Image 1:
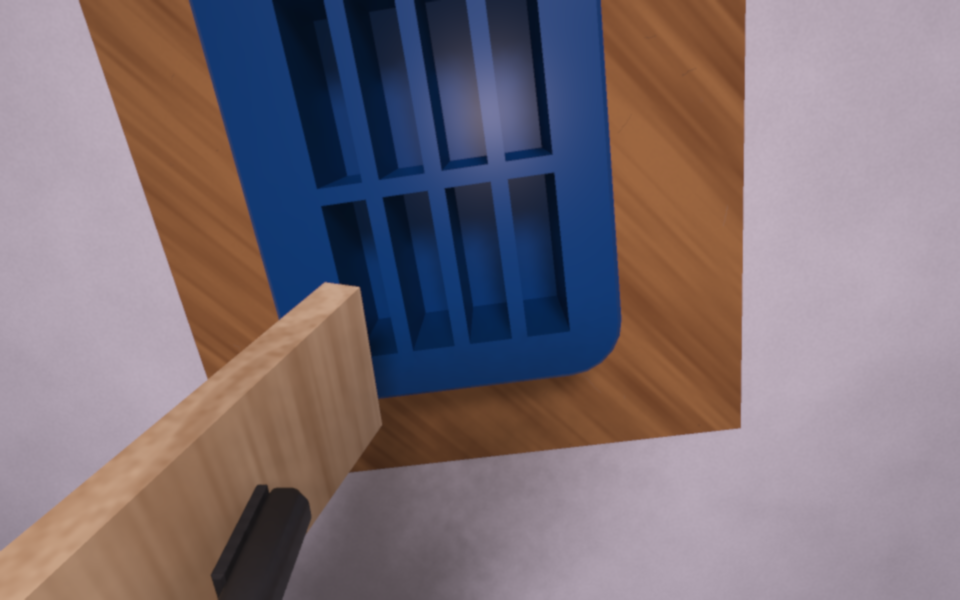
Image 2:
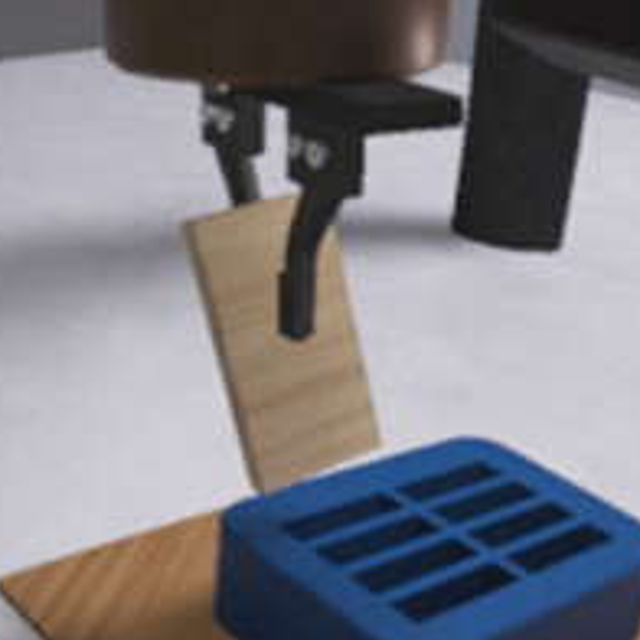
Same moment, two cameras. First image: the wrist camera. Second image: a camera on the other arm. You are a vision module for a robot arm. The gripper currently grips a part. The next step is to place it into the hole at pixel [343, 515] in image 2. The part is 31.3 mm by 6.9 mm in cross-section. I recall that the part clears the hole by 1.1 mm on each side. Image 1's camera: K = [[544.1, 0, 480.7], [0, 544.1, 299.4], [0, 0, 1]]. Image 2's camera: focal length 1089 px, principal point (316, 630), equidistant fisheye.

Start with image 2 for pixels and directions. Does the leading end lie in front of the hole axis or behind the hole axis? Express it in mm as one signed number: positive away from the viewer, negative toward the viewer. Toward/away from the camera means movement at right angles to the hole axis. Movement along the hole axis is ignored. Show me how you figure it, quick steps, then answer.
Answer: Image 2: leading end at (318, 468), hole at (343, 515)
Image 1: leading end at (355, 357), hole at (361, 282)
Let g be the gap along the axis, d the offset away from image 2's camera, and s the offset to the right in image 2
s ≈ -7.1 mm
In image 2 it looks 9.8 mm out along the axis: 0.88 g + 0.48 d + 0.01 s = 9.8
In image 1 it looks 7.5 mm across the axis (right is positive): -1.0 d - 0.05 s = 7.5
Solving: g = 15.1 mm, d = -7.1 mm
So: -7.1
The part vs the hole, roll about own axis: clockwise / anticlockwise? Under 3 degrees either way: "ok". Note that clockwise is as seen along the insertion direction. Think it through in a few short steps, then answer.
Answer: Across its leading end, its midline runs from (258, 492) to (375, 445)
Matched to the hole, that would run from (263, 494) to (369, 444)
So it's rolled about 8° clockwise
So: Clockwise
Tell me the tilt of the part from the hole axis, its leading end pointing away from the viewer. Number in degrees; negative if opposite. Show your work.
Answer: If it were straight, the part would be seen about 64° from end-on
It's seen about 73° from end-on
Its tail end leans 73 - 64 = 9° away from the viewer, so its leading end points toward the viewer
So: -9
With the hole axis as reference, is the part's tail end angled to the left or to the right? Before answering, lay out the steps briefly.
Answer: Leading end at (318, 468)
50 mm back along its center line: (265, 250)
If it were straight, that would be at (343, 252)
The difference has a component of 79.9 px to the left
At about 4.83 px/mm, that's 79.9 / 4.83 = 16.5 mm
Its tail end leans asin(16.5 / 50) = 19° that way, so its leading end points to the right
So: Left
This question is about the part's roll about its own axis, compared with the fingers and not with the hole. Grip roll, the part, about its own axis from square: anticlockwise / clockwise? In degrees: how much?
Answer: Anticlockwise, 2 degrees
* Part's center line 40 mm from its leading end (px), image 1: (198, 535)
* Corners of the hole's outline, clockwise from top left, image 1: (320, 206), (365, 199), (398, 353), (357, 358)
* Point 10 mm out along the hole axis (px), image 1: (349, 298)
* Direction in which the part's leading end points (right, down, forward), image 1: [0.32, -0.48, 0.82]
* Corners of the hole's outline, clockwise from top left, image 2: (275, 525), (381, 491), (407, 507), (301, 543)
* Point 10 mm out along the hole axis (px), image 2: (348, 478)
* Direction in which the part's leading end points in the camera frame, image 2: [0.22, 0.88, 0.43]
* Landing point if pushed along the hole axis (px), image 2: (311, 527)
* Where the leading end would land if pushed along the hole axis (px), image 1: (372, 327)
